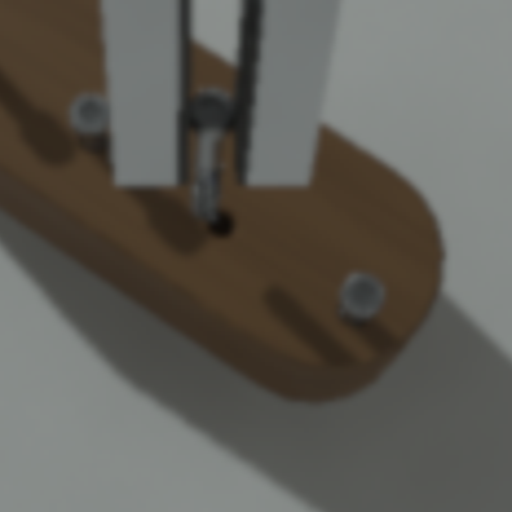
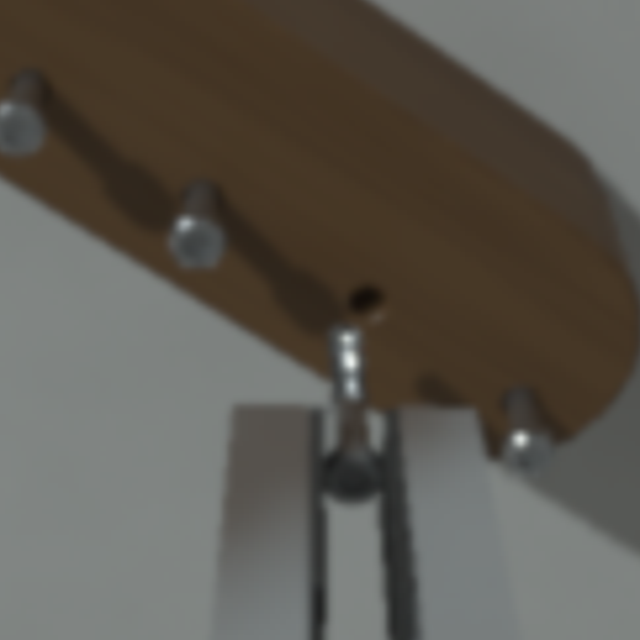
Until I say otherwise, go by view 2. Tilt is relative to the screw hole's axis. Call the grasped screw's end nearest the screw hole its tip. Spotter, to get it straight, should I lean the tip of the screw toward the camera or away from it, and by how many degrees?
Toward the camera, 5°
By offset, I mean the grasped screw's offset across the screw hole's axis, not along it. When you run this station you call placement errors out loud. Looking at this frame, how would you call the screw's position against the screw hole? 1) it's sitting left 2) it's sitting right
1
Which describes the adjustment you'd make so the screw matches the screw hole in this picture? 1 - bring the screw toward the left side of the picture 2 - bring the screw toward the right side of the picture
2
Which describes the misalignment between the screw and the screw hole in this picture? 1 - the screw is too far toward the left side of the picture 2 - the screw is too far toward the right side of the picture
1
